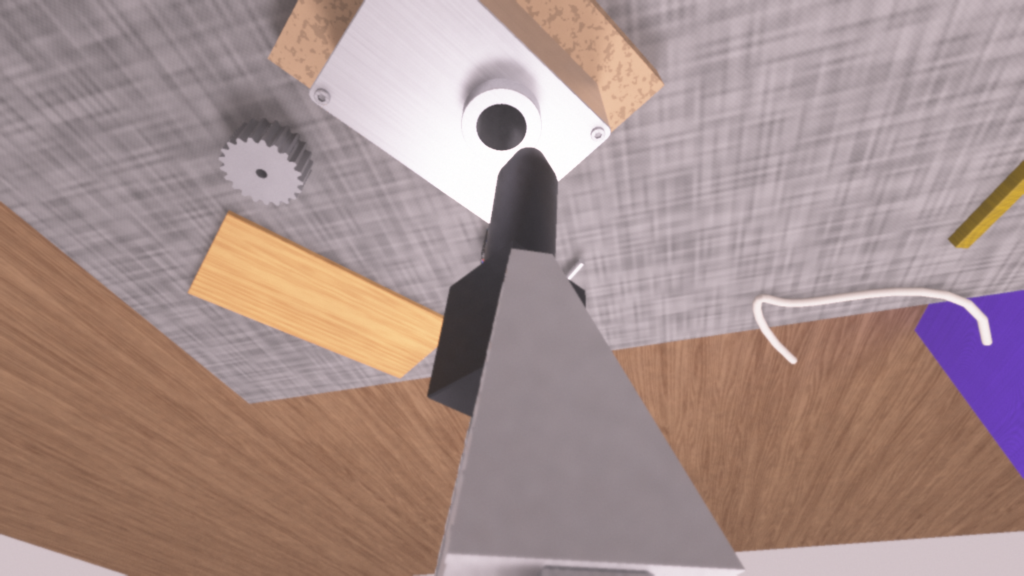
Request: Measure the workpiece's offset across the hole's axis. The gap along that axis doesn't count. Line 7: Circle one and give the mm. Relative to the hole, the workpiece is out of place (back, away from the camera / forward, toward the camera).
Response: Forward, toward the camera, 5.7 mm
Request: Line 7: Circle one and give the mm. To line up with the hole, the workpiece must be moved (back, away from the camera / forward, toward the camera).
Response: Back, away from the camera, 5.7 mm
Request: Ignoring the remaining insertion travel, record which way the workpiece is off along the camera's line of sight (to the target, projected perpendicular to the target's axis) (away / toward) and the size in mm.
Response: Toward, 5.7 mm
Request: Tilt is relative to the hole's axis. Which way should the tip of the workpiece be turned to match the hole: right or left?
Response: Left
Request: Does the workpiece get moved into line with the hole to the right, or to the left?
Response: left
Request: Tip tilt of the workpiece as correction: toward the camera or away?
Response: As correction, the tip should be tilted 4.4° away from the camera.
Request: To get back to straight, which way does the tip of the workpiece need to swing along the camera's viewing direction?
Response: Away from the camera
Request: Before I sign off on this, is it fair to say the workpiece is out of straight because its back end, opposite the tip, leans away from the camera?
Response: Yes
